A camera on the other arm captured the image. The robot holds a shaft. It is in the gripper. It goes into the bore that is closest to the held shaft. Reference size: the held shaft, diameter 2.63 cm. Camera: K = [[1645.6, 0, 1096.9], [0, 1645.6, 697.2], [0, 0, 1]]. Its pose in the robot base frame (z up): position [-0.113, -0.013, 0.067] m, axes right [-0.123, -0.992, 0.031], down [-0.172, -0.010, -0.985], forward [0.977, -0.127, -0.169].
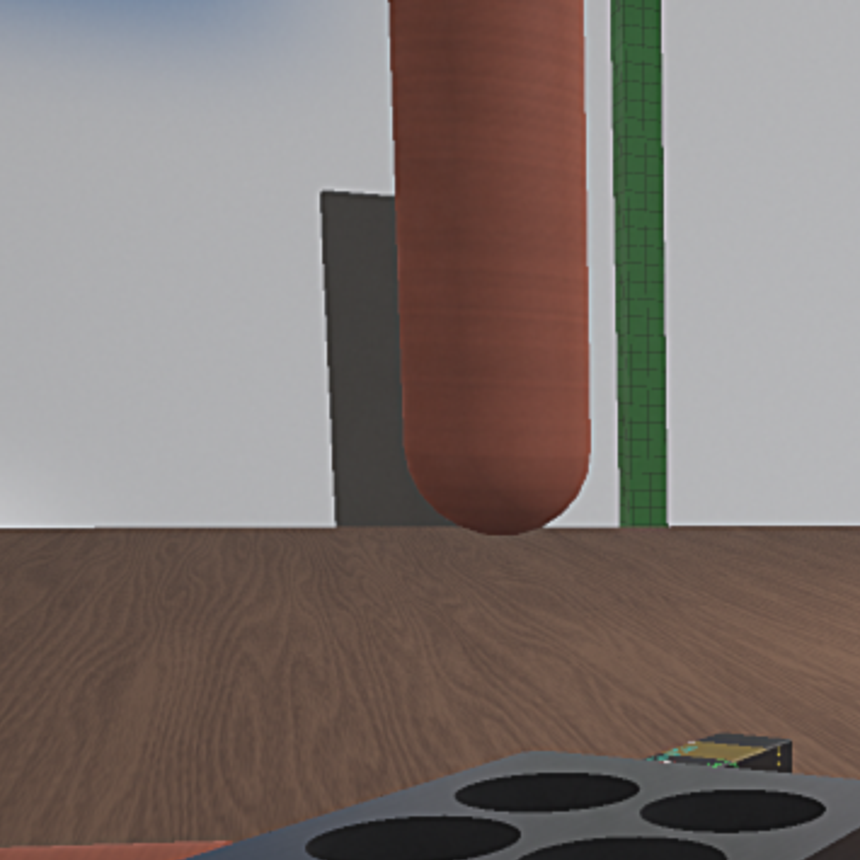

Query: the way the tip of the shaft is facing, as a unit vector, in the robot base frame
[0.00, 0.01, -1.00]
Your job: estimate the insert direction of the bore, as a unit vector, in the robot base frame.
[0.00, 0.00, -1.00]
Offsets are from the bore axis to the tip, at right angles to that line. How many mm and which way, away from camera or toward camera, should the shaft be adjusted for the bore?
2.9 mm away from the camera.
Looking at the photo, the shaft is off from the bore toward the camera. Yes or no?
Yes
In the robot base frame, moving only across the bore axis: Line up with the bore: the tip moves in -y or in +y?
-y
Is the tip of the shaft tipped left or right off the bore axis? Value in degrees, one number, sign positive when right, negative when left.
0
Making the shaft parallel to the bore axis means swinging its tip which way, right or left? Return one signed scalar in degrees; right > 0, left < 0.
0
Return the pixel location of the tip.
(501, 534)
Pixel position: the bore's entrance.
(548, 791)
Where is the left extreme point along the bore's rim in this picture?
(454, 795)
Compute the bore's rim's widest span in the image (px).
185 px
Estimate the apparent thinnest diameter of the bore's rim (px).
39 px
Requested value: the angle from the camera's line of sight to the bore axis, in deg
77 degrees
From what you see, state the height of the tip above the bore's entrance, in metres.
0.0407 m
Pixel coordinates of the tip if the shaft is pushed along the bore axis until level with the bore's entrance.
(509, 797)
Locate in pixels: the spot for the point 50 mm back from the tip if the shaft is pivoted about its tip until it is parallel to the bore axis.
(490, 190)
